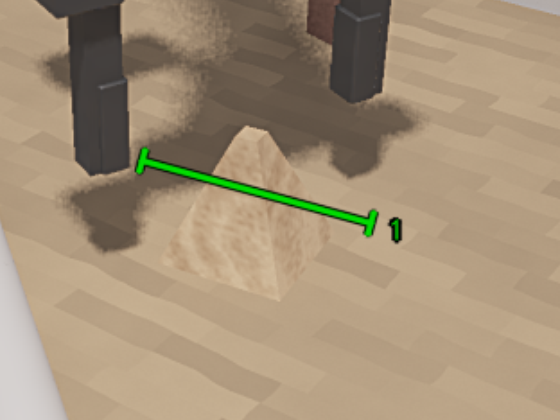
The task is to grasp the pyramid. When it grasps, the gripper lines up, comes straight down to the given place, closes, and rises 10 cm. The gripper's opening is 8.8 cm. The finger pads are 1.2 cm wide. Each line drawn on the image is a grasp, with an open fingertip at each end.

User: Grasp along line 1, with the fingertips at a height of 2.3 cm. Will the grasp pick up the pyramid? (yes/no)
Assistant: yes
